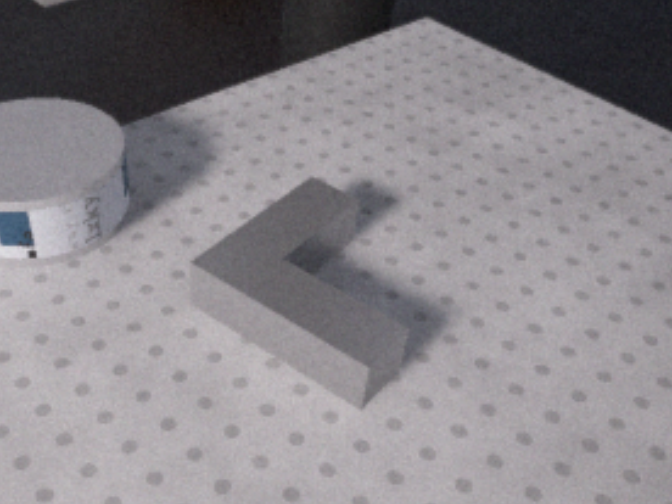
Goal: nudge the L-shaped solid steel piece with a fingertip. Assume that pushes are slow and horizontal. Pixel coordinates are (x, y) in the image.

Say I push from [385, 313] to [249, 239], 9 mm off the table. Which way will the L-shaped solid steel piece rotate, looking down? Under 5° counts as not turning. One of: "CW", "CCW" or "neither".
CCW
